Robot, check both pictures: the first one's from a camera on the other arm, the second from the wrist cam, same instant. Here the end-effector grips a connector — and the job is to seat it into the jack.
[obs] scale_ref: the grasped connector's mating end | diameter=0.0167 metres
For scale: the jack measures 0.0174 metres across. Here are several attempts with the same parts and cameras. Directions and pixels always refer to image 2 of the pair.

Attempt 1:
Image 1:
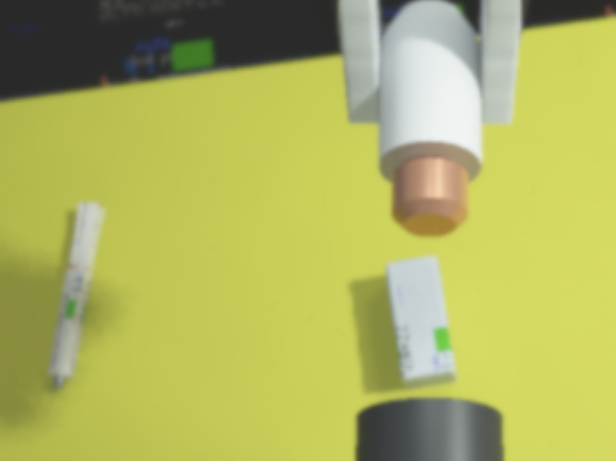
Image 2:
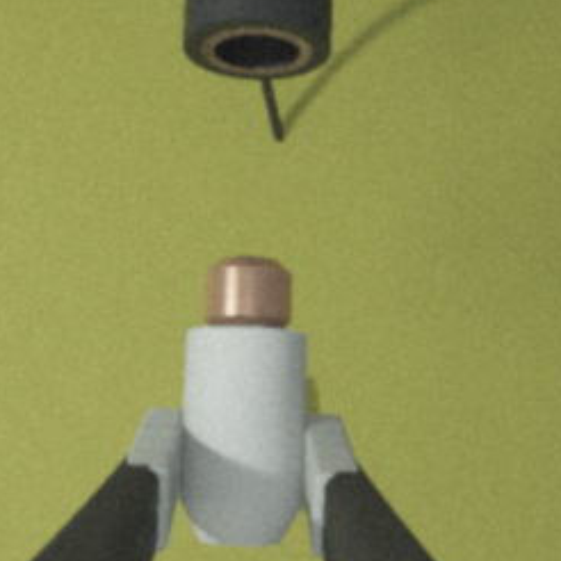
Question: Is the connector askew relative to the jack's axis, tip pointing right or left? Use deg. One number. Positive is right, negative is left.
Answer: 0
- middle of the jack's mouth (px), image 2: (256, 52)
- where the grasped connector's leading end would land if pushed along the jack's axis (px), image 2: (256, 52)

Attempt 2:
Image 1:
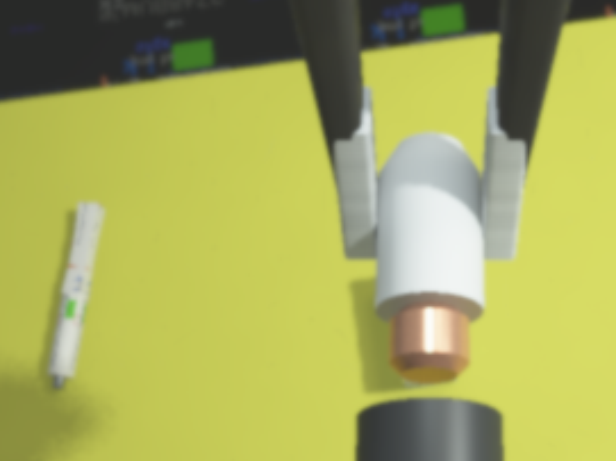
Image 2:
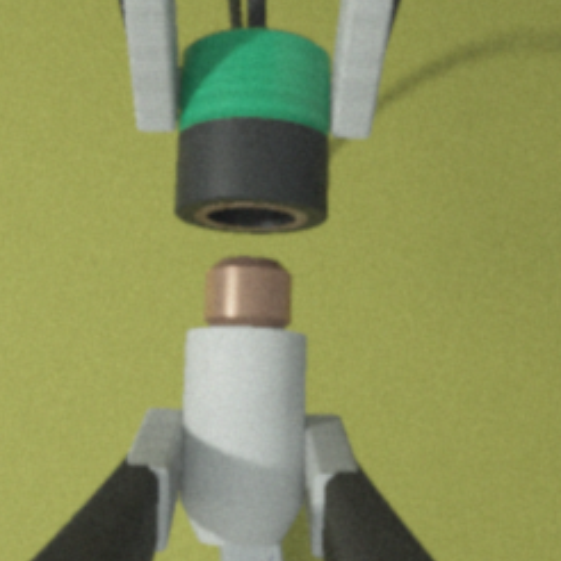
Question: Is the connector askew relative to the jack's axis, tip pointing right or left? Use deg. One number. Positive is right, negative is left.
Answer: 0
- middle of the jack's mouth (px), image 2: (250, 217)
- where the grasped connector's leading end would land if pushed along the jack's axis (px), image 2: (250, 217)

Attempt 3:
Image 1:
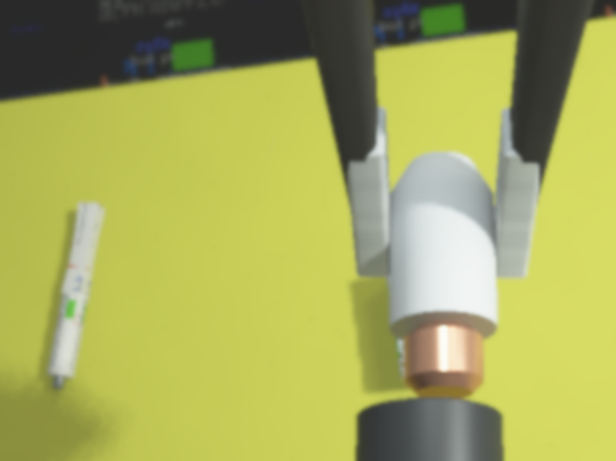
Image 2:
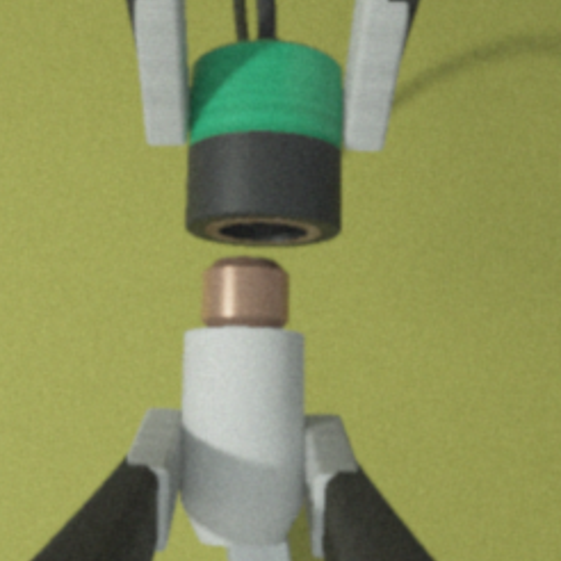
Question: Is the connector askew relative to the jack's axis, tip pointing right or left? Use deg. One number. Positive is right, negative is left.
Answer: -1
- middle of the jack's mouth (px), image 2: (262, 232)
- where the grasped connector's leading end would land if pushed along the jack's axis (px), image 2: (246, 234)

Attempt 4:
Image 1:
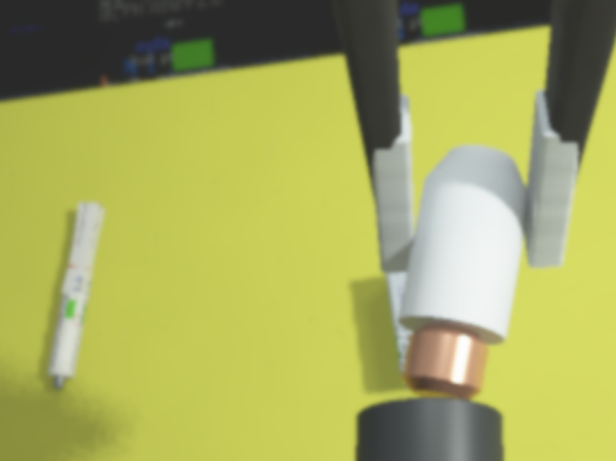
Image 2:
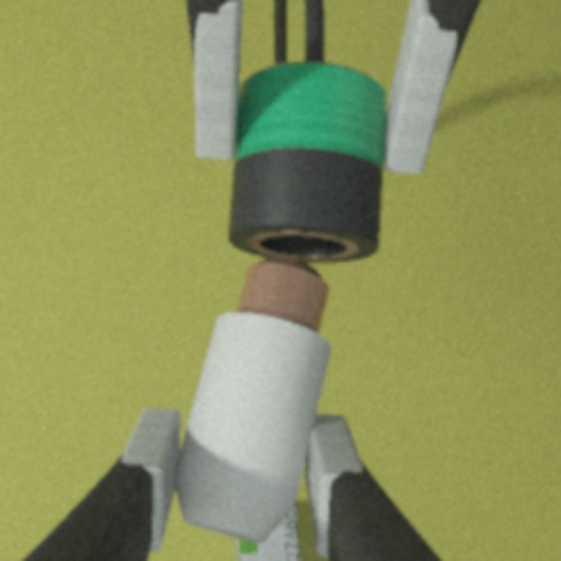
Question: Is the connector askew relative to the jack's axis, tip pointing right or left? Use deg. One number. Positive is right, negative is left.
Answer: +10
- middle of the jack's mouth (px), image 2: (302, 246)
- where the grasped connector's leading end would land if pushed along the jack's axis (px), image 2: (292, 247)

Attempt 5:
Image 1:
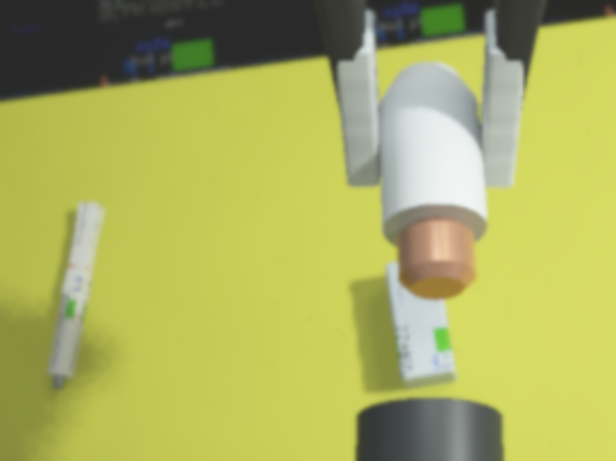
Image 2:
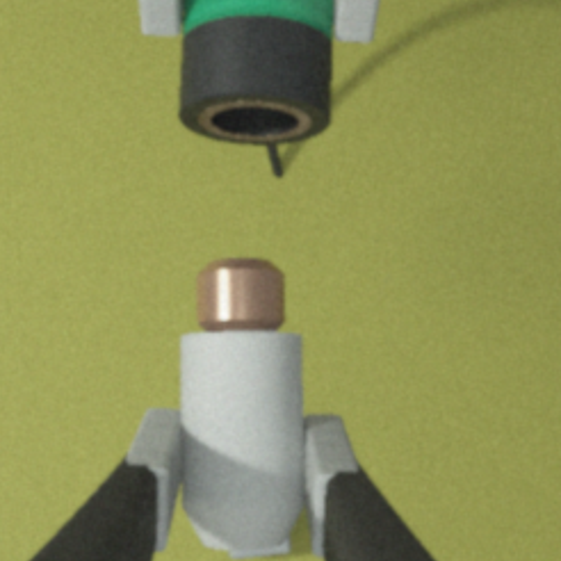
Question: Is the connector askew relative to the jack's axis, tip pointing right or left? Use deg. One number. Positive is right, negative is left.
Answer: -3
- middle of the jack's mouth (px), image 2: (254, 121)
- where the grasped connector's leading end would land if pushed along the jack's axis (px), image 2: (245, 121)

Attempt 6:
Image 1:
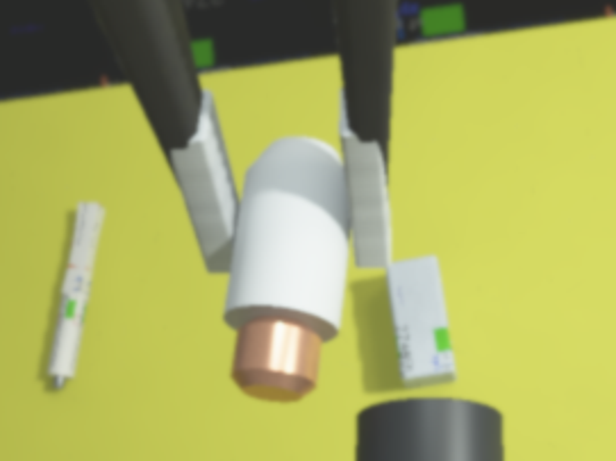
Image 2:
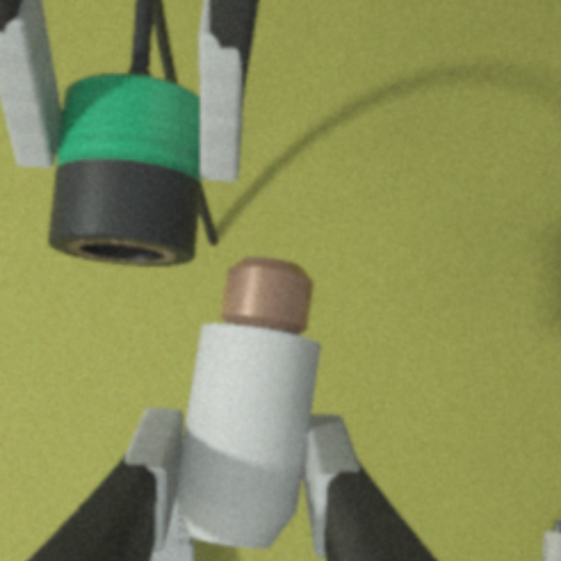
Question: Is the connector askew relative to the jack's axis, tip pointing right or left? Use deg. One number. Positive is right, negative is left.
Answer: +5
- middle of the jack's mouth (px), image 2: (121, 252)
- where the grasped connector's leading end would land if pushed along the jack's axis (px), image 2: (273, 254)
